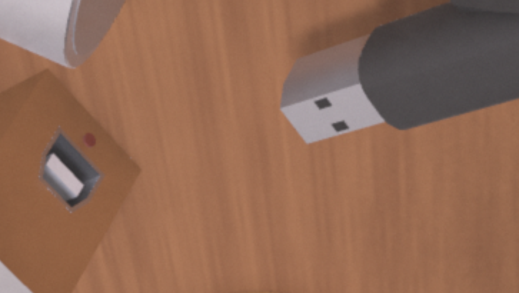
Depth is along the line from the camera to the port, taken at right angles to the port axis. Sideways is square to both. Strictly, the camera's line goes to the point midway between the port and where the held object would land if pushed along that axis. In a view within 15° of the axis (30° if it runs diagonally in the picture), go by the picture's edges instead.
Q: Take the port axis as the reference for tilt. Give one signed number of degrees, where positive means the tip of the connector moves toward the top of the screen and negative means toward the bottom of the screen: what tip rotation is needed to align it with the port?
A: -4

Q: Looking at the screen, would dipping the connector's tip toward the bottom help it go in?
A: Yes

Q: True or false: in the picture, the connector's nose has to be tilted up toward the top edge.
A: False

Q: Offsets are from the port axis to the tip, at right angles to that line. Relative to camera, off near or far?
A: Near

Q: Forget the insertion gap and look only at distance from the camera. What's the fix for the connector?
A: Move it away from the camera.

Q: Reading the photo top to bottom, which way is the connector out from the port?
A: Toward the bottom
